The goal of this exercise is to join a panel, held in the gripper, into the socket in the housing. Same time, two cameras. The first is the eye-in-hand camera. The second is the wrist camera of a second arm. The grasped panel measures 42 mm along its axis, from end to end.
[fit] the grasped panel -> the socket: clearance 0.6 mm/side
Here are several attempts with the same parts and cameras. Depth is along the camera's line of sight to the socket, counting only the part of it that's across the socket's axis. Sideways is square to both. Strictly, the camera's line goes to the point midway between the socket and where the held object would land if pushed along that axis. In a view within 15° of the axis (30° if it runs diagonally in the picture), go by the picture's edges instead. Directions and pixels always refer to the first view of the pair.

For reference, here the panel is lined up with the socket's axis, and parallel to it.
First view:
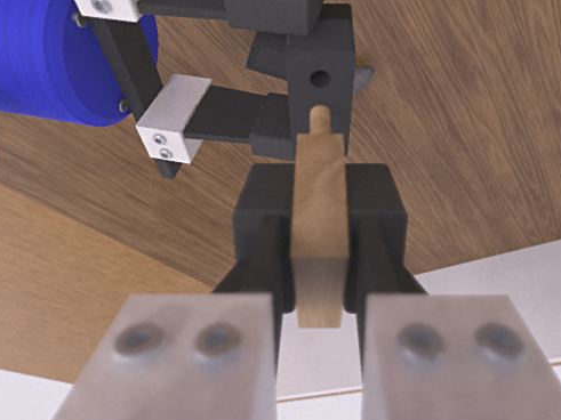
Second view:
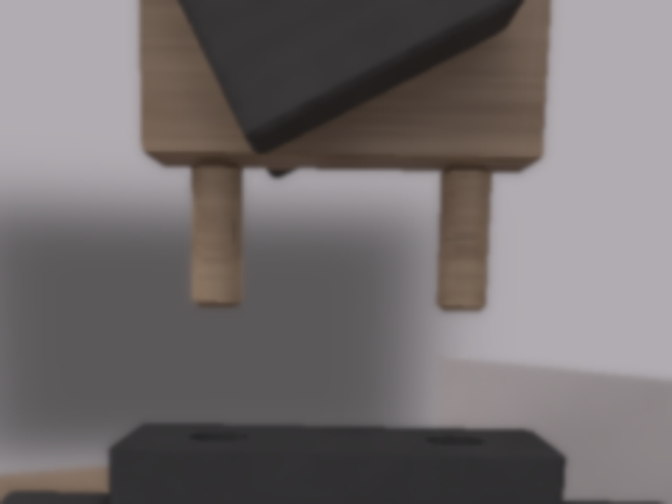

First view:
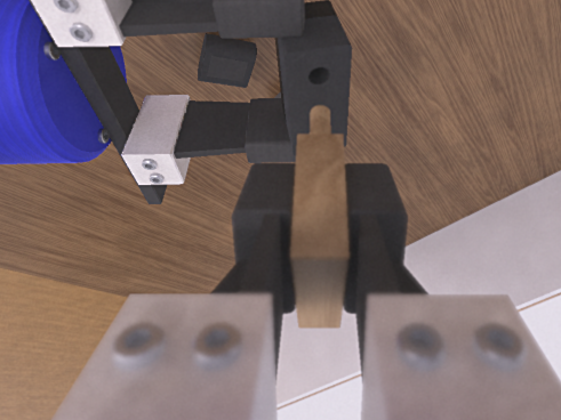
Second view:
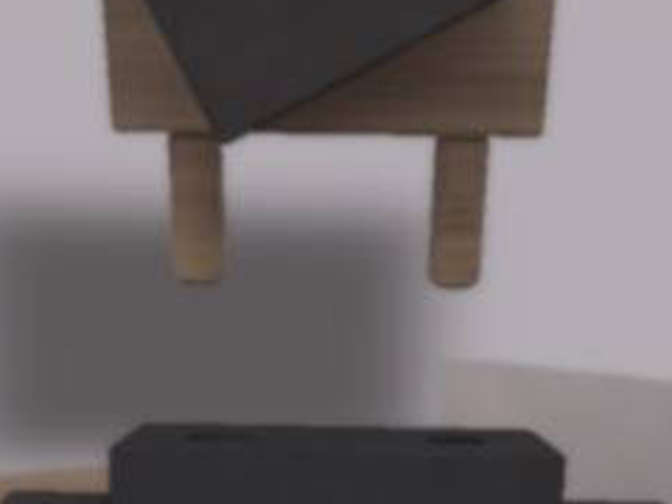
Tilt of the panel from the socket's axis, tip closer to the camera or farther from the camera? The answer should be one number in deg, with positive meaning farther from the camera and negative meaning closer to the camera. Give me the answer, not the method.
3

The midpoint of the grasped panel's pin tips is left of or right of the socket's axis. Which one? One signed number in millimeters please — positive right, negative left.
-2.8
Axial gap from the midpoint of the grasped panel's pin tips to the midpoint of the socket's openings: 14.8 mm

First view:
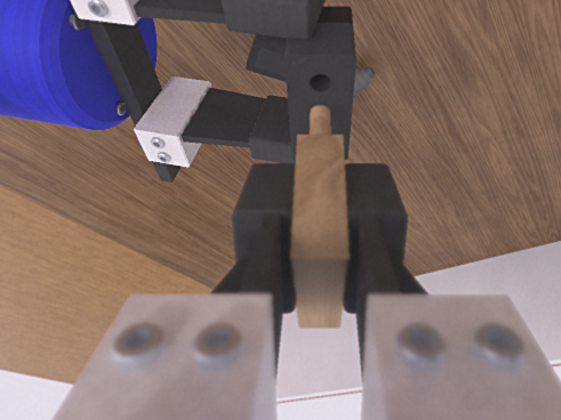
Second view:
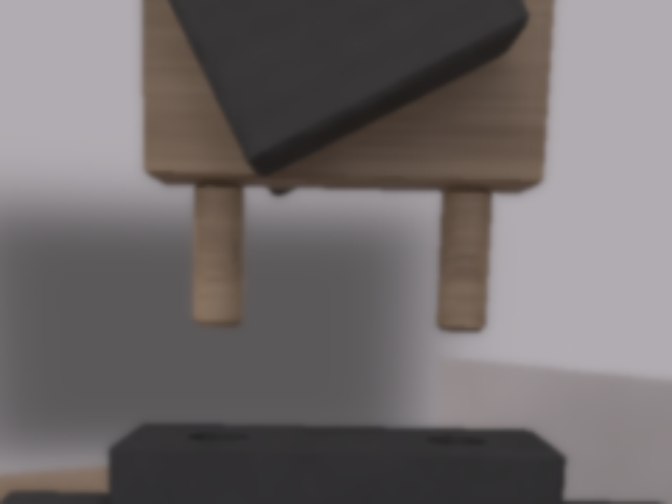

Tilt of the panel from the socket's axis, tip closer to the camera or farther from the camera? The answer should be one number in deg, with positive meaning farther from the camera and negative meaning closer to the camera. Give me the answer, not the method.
0

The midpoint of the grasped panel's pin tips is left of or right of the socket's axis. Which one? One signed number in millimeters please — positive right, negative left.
0.0
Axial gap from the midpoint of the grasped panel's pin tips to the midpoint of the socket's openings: 10.5 mm

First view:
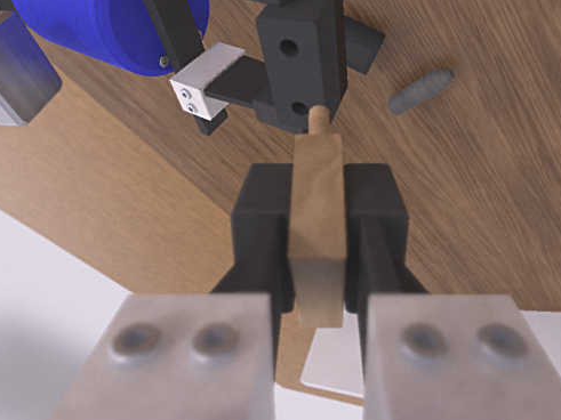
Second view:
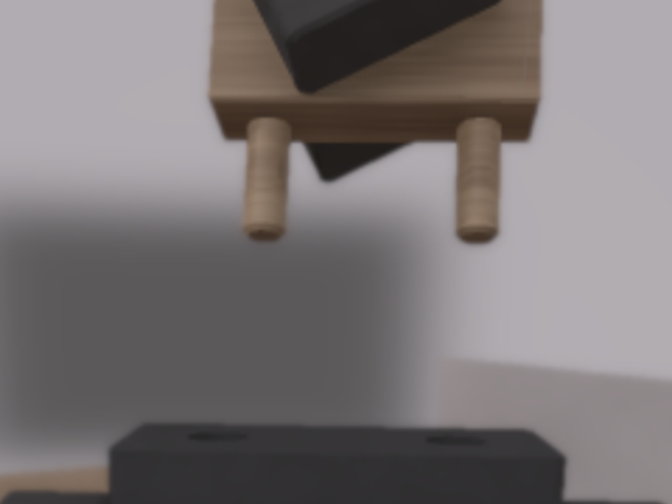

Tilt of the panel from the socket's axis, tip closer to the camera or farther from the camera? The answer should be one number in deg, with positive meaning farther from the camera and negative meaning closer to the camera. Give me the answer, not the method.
8

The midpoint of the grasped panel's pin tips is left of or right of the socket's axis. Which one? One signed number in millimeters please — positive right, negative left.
14.7
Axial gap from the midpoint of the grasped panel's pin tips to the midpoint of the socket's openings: 19.7 mm

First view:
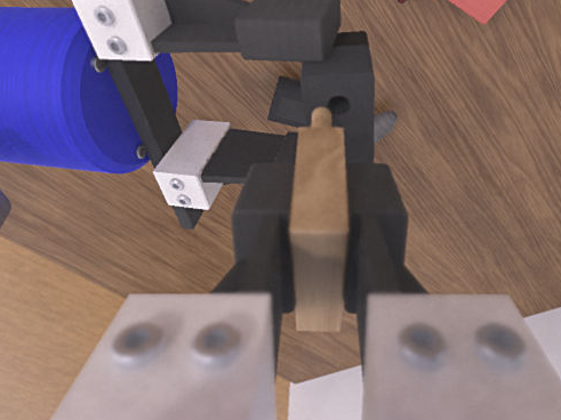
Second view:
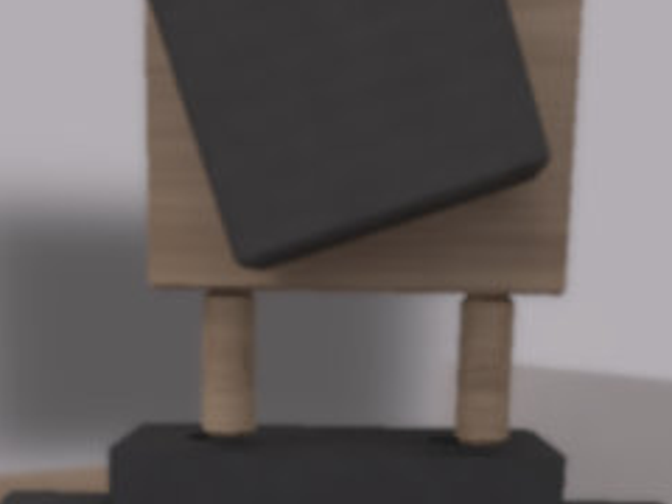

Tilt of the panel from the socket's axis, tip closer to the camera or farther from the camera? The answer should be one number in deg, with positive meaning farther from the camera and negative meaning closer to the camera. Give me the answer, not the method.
0

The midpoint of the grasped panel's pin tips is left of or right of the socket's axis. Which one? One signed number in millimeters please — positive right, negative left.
-5.3
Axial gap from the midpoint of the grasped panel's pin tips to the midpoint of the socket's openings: 0.9 mm
